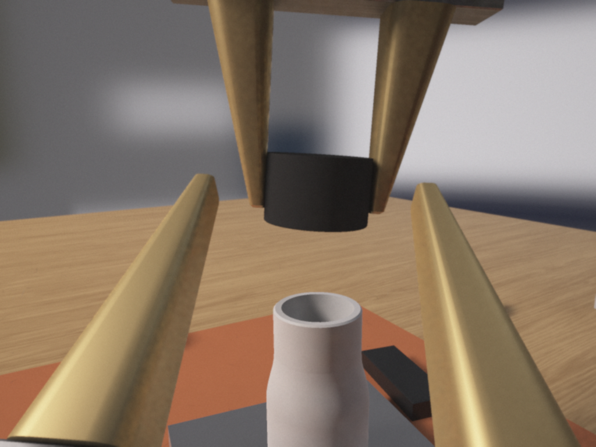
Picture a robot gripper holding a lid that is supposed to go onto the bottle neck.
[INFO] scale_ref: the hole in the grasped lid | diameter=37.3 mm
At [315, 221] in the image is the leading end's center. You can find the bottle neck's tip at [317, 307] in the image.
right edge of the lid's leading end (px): [366, 225]
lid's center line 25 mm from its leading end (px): [319, 158]
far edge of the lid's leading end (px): [315, 213]
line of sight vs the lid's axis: 80°
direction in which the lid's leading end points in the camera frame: [-0.06, 0.98, 0.18]
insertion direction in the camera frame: [0.01, 0.98, 0.20]
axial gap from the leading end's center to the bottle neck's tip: 36 mm
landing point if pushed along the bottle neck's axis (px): [315, 306]
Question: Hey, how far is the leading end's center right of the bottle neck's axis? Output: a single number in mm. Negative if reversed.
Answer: -1
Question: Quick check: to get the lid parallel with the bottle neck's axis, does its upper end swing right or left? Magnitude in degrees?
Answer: left, 4°
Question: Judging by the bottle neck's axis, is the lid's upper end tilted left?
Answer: no
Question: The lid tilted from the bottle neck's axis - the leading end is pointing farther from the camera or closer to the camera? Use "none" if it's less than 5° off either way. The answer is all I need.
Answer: none
